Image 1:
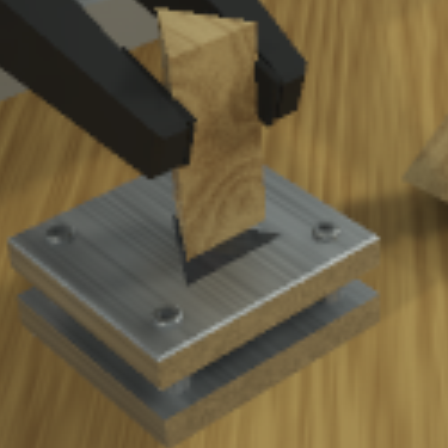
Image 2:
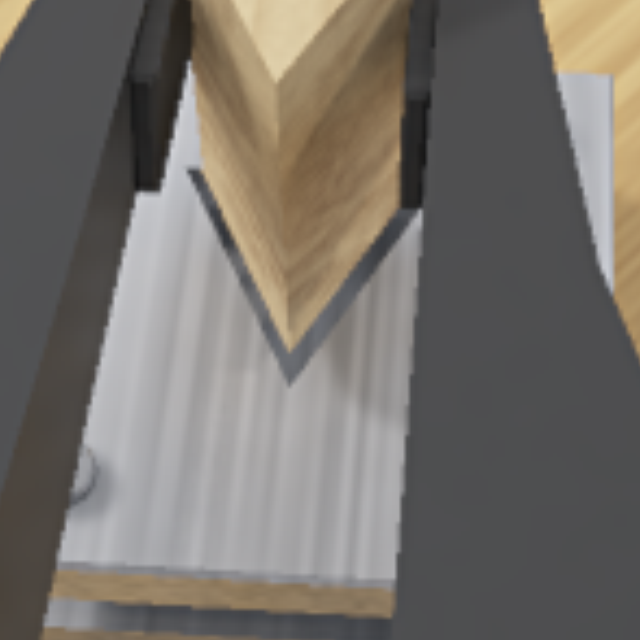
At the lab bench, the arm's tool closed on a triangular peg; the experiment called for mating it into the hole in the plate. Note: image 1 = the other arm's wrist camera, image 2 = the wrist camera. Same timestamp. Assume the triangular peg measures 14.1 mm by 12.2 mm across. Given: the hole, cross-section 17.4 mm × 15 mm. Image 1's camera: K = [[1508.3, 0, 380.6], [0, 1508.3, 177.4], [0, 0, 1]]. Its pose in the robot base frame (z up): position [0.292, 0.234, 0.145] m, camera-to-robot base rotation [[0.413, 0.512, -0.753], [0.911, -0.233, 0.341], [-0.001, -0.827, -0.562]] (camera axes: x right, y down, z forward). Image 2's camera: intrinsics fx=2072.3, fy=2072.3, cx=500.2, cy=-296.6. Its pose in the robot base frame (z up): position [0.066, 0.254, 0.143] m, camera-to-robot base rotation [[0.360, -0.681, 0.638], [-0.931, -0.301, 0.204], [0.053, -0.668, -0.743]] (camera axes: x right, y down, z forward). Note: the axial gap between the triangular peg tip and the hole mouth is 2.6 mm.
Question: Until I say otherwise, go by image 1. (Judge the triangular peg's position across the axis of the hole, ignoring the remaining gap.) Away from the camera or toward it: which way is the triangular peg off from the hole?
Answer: away
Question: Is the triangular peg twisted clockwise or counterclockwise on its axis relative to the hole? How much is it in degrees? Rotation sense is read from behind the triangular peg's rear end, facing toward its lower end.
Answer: 0°
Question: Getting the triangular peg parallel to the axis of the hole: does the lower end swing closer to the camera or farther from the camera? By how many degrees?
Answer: 0°
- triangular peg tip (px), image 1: (209,227)
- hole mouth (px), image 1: (213,244)
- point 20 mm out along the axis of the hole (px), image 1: (204,125)
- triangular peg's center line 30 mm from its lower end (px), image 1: (194,41)
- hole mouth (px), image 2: (305,242)
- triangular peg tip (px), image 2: (302,234)
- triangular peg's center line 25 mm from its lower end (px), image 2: (294,22)
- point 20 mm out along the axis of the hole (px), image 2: (299,82)
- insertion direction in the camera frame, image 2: [-0.05, 0.67, 0.74]
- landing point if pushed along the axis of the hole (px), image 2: (303,253)
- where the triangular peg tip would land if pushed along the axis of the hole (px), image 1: (210,241)
